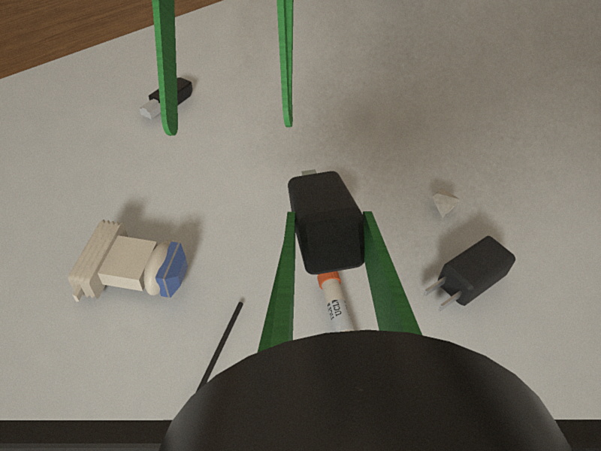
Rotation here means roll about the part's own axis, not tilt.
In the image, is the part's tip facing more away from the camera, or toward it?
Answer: Away
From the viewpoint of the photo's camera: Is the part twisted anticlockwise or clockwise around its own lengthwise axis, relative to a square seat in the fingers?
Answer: Anticlockwise
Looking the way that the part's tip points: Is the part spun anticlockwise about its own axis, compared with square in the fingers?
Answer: Yes
